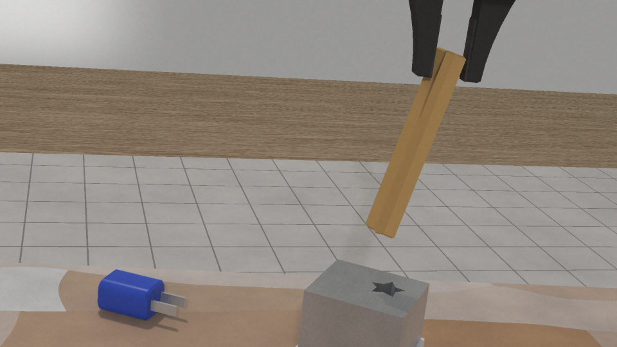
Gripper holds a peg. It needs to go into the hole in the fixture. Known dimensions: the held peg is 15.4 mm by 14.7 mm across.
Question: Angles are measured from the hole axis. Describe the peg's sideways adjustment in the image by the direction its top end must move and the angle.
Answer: Left, 13°
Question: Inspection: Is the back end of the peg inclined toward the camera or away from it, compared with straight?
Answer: The back end is inclined 9° away from the camera.
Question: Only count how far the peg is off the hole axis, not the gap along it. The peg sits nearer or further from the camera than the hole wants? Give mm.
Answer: Further, 2.3 mm.
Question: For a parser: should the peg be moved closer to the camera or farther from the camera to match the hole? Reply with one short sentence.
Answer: It should be moved closer to the camera.
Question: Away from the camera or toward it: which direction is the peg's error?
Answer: Away from the camera.
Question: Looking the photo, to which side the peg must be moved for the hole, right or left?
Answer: Right
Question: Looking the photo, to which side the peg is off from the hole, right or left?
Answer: Left
